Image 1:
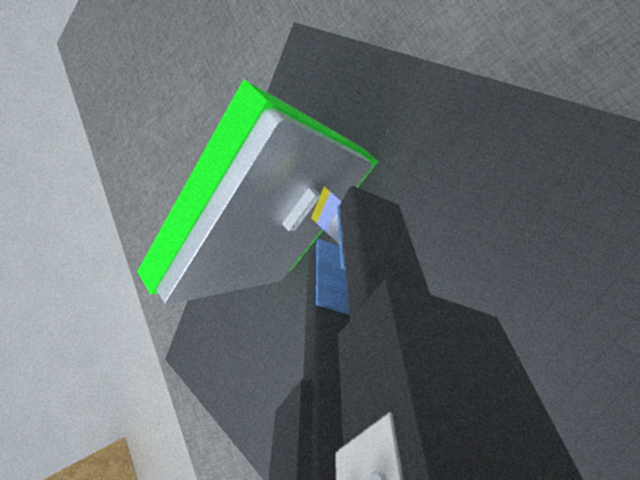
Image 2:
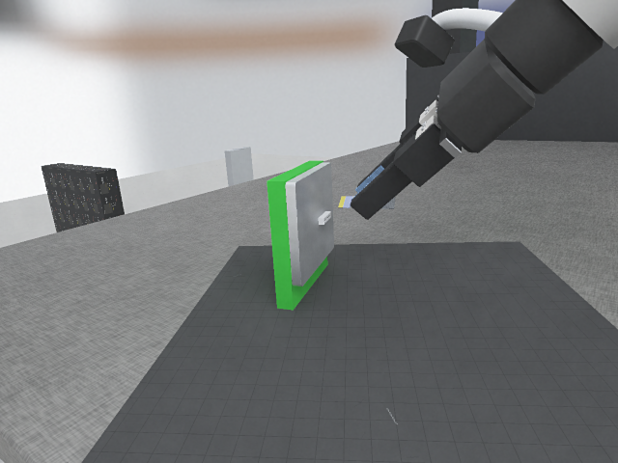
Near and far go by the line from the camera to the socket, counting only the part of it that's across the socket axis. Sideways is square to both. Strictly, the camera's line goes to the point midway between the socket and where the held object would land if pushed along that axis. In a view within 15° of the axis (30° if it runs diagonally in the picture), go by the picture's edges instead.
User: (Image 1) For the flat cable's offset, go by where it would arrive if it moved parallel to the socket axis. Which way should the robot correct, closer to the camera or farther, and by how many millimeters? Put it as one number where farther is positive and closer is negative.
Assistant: +15.1 mm
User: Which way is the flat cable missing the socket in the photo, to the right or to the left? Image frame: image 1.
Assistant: It's missing it to the right.
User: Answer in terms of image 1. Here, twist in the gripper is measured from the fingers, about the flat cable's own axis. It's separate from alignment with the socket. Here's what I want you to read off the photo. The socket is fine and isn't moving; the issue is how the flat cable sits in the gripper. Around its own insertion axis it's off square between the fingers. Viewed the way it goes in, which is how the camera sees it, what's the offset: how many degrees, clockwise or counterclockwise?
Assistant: 6.4 degrees counterclockwise
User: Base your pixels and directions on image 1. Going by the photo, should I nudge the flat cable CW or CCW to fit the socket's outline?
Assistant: Nudge it 21.8° CW.
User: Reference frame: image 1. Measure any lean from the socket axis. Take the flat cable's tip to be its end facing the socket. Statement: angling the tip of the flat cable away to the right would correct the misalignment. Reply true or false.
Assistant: true
